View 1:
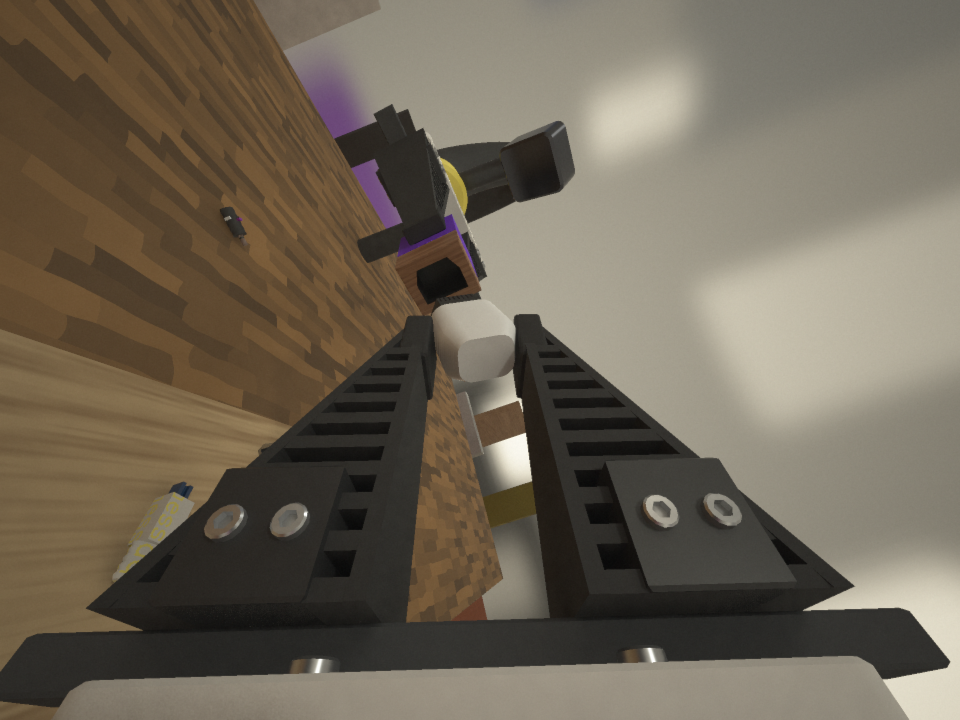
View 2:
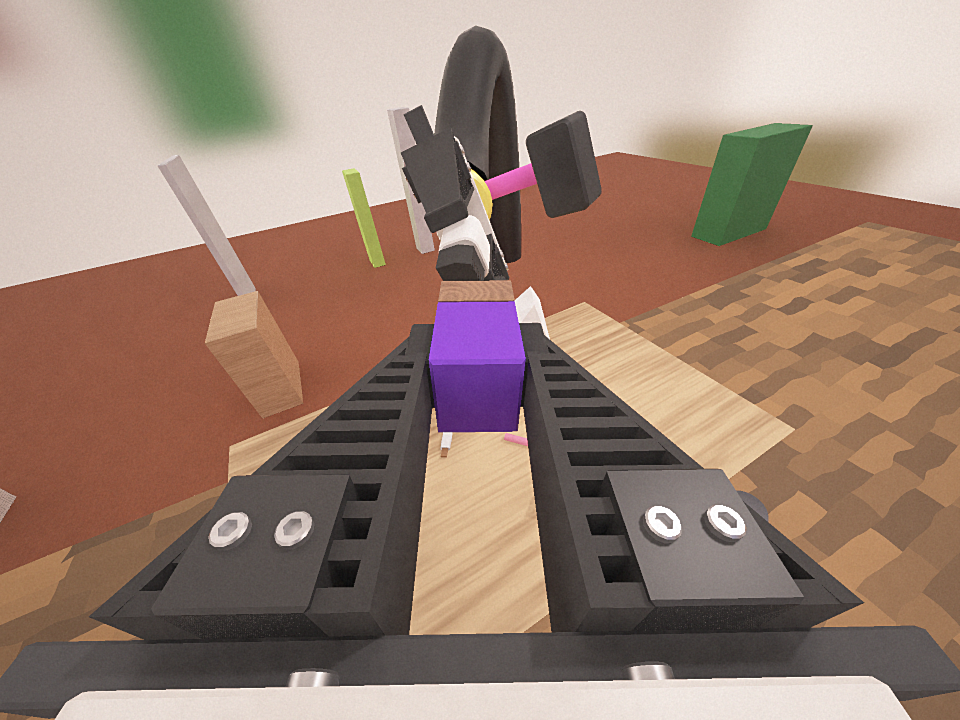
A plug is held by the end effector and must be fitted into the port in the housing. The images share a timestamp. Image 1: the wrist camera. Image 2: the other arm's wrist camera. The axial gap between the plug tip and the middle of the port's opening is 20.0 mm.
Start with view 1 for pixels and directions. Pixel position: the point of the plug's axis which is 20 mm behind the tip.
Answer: (472, 337)
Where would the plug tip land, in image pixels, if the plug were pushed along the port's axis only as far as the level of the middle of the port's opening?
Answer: (452, 290)
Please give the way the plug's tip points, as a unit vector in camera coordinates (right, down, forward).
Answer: [-0.28, -0.43, 0.86]
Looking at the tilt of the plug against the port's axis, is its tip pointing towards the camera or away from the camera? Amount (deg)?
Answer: away, 8°
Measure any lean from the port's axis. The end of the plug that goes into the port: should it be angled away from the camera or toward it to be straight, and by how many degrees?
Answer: Toward the camera, 8°
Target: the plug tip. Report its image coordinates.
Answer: (456, 315)
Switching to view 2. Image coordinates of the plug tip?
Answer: (461, 281)
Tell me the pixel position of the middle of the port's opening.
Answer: (476, 315)
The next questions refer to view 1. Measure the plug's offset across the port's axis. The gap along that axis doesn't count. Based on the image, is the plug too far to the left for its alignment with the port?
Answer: No
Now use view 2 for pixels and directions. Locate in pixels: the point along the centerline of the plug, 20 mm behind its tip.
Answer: (465, 250)
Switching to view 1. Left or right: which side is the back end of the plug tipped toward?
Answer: Right
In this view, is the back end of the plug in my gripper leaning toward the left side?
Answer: No
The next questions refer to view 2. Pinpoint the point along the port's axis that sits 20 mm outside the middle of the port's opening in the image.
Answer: (476, 286)
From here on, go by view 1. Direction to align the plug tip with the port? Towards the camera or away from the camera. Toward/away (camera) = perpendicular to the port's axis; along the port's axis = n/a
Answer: towards
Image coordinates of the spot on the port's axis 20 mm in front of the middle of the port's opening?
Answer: (442, 304)
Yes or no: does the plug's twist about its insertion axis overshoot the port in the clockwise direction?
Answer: Yes
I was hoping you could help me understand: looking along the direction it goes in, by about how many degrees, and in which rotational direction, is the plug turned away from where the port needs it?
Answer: 21° clockwise
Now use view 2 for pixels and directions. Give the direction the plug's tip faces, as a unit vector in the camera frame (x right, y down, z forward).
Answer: [-0.06, 0.77, -0.63]
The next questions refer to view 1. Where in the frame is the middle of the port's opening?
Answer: (439, 280)
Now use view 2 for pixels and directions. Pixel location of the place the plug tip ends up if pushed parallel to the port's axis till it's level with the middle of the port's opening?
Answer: (459, 309)
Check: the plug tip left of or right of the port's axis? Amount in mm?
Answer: left, 5.6 mm
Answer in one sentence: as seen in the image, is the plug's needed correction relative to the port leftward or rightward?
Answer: Its needed correction is rightward.
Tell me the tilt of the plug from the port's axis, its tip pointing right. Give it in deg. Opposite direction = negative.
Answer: -3
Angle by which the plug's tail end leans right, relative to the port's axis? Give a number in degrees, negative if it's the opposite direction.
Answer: 3
